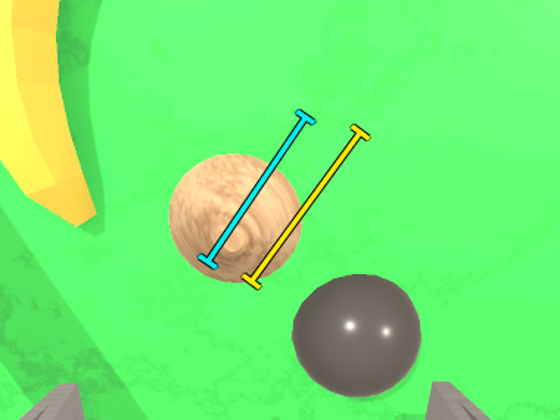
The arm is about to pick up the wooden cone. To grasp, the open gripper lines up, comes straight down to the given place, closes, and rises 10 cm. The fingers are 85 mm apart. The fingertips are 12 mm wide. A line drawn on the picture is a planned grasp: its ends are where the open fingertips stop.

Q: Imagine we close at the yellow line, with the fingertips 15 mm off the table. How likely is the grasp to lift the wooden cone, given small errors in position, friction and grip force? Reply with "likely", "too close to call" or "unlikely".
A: unlikely
